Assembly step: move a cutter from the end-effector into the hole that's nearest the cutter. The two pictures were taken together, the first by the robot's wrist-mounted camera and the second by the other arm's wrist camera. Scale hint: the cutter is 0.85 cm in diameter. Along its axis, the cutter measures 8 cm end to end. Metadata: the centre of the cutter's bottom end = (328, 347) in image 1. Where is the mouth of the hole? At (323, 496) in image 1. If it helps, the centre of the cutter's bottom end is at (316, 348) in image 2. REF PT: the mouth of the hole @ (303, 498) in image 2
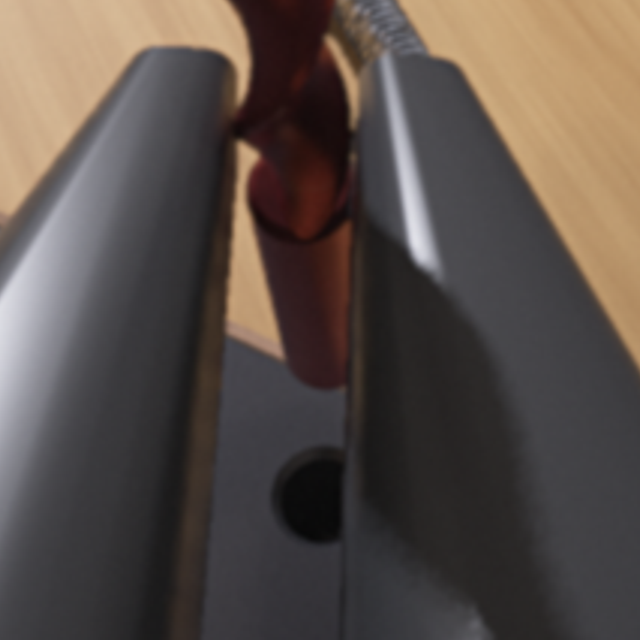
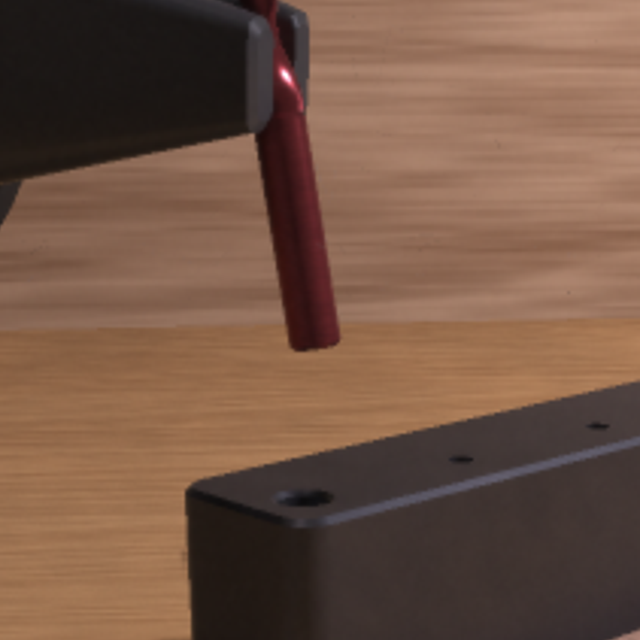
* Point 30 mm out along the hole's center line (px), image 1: (327, 348)
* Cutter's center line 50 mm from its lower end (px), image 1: (286, 96)
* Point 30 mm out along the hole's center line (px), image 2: (299, 316)
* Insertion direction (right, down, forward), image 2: [-0.01, 0.91, 0.40]
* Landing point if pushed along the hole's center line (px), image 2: (318, 499)
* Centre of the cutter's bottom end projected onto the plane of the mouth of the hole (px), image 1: (325, 469)

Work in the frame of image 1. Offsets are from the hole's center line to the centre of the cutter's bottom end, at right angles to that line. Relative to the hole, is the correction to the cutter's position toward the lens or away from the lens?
Toward the lens

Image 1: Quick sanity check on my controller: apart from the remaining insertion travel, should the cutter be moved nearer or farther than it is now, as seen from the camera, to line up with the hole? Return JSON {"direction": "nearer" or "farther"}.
{"direction": "nearer"}

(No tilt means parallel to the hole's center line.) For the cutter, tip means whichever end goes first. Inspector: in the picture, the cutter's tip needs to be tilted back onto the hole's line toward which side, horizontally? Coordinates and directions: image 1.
Left

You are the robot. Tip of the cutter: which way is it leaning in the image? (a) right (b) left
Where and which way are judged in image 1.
a

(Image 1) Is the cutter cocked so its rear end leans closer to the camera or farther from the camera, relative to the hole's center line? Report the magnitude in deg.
Closer, 10.6 degrees
